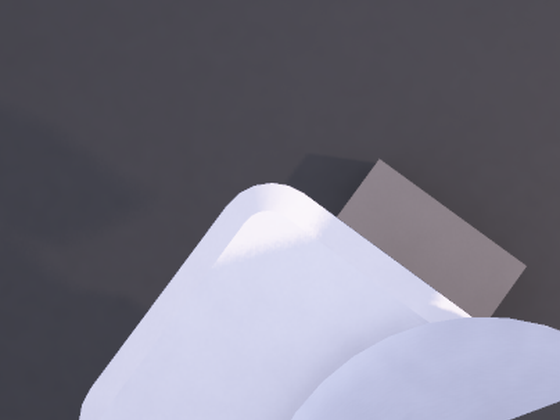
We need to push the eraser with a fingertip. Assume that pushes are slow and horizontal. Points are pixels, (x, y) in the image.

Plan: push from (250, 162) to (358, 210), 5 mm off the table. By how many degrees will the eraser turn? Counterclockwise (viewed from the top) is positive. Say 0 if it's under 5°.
0
